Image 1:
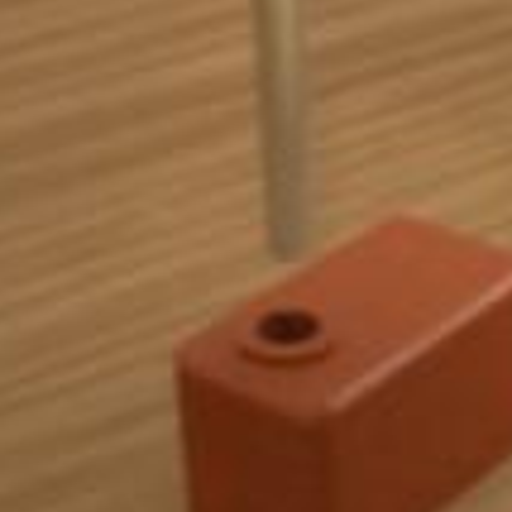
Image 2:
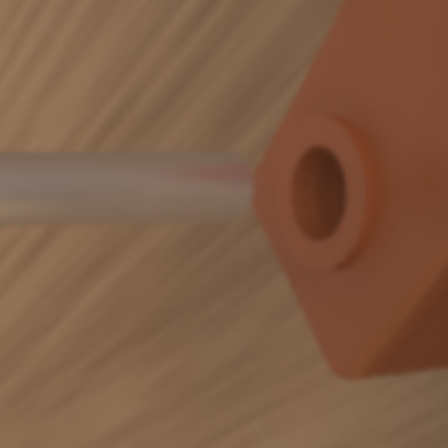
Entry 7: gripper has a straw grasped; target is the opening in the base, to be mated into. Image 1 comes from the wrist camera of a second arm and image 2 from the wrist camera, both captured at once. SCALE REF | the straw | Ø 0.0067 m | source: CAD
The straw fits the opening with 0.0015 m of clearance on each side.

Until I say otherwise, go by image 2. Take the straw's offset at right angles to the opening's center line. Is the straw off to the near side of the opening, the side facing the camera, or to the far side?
near
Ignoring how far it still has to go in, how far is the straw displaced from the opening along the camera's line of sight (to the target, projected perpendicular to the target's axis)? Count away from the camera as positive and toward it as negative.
-1.2 mm
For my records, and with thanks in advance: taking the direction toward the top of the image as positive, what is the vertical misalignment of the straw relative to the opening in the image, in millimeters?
+0.8 mm
